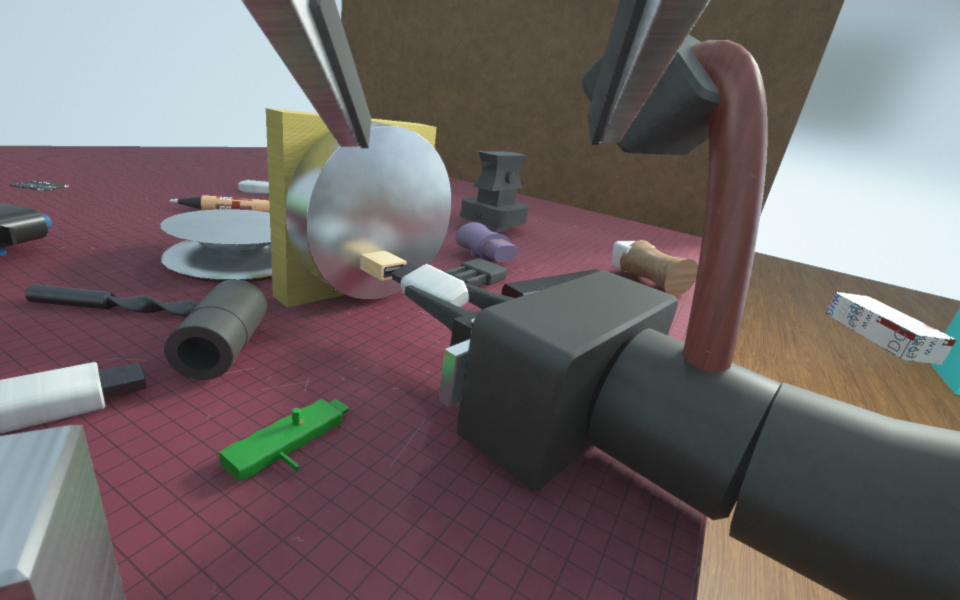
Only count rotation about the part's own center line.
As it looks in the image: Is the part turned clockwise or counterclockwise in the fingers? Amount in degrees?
Counterclockwise, 18.5°

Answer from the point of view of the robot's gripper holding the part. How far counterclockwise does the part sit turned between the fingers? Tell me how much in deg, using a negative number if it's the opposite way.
18.5

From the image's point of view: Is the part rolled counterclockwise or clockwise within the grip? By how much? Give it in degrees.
Counterclockwise, 18.5°

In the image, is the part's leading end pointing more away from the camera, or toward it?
Away

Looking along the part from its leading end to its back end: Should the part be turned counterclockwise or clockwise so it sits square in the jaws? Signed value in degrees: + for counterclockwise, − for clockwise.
18.5
